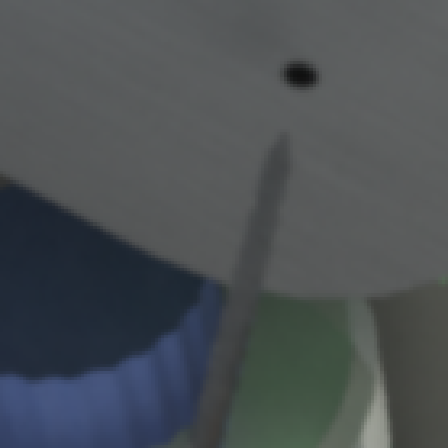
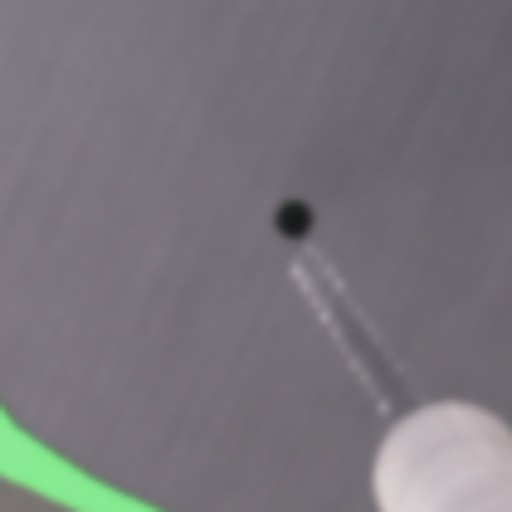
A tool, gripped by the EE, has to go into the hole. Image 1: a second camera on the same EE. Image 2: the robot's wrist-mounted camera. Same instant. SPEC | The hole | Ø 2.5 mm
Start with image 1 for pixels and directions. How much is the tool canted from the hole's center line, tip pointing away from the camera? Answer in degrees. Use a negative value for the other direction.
0
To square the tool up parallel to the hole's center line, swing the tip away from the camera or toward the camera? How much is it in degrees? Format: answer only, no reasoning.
0°
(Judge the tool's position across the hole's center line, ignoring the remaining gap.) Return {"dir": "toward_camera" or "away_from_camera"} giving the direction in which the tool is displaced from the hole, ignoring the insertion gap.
{"dir": "away_from_camera"}
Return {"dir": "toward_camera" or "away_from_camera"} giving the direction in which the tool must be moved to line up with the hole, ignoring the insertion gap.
{"dir": "toward_camera"}
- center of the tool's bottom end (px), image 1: (285, 132)
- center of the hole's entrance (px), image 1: (300, 75)
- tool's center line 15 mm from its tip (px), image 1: (243, 297)
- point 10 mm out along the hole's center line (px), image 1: (272, 179)
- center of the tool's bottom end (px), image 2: (294, 243)
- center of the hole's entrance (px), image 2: (294, 219)
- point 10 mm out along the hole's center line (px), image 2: (334, 276)
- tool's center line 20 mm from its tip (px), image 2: (382, 374)
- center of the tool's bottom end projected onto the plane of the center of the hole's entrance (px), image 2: (276, 218)
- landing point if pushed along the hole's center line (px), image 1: (297, 86)
